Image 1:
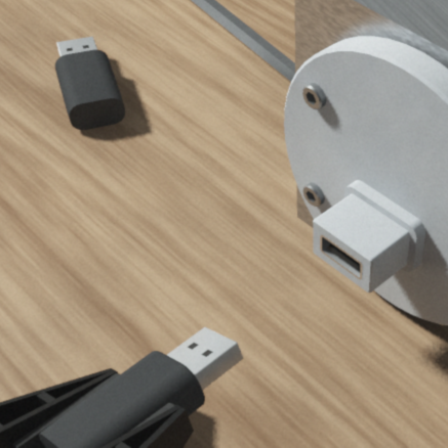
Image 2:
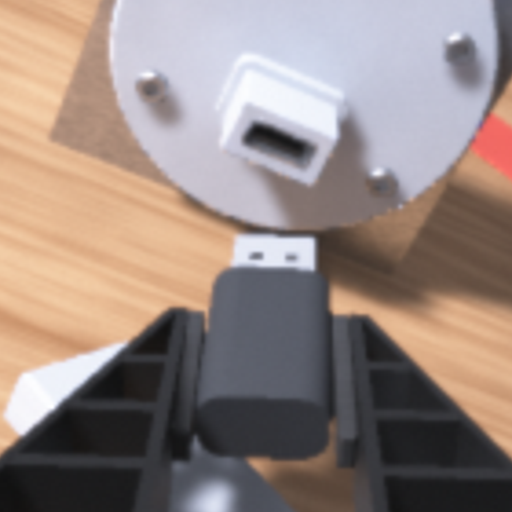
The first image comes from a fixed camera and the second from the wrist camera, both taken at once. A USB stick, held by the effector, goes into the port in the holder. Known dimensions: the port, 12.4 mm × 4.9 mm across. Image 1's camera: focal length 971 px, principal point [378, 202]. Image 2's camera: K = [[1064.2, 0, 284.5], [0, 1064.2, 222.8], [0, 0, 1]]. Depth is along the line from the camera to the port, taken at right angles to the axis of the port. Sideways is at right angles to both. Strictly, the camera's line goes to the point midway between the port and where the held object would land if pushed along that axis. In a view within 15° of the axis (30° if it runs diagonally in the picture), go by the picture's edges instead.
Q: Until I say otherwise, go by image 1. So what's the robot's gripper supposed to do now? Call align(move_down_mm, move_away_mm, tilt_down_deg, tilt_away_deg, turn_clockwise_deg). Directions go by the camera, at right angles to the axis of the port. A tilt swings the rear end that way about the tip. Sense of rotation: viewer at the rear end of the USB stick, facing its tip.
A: align(0.0, 0.1, -1, -1, 22)
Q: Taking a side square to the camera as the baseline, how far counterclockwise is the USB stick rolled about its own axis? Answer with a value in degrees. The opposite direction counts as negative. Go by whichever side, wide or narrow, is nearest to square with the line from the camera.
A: -35
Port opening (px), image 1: [340, 257]
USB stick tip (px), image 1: [224, 342]
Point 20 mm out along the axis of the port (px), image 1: [277, 303]
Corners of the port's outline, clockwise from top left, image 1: [322, 236], [360, 263], [359, 278], [321, 250]
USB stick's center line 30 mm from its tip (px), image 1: [107, 430]
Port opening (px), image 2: [279, 144]
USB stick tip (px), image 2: [275, 248]
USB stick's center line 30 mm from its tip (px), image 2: [266, 376]
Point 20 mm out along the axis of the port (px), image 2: [276, 198]
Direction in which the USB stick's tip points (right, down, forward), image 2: [0.03, -0.53, 0.84]
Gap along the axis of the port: 35.4 mm
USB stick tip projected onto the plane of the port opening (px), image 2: [280, 143]
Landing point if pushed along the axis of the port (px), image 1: [341, 256]
